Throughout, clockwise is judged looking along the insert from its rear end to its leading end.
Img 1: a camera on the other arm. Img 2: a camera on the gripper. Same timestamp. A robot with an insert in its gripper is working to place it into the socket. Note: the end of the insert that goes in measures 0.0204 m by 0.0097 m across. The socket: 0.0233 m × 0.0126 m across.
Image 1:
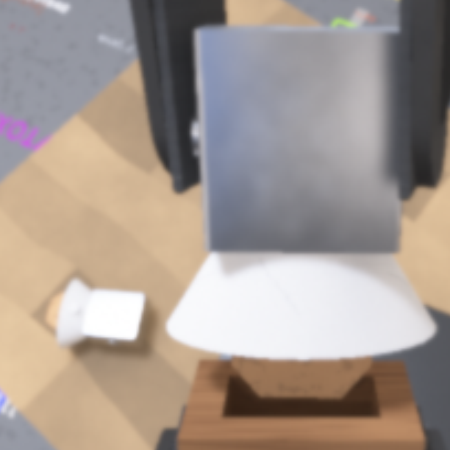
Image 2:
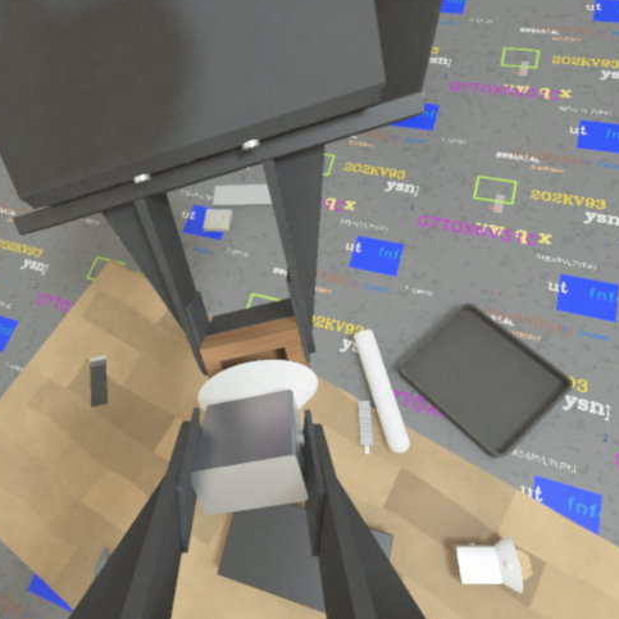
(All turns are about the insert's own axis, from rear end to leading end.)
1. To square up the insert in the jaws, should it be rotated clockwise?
yes
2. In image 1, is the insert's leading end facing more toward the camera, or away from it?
away
